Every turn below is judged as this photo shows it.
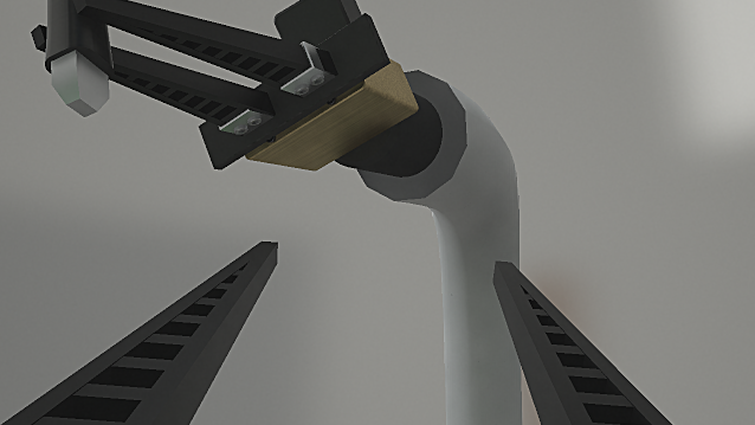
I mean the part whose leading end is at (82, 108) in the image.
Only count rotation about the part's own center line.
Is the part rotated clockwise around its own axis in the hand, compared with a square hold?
Yes
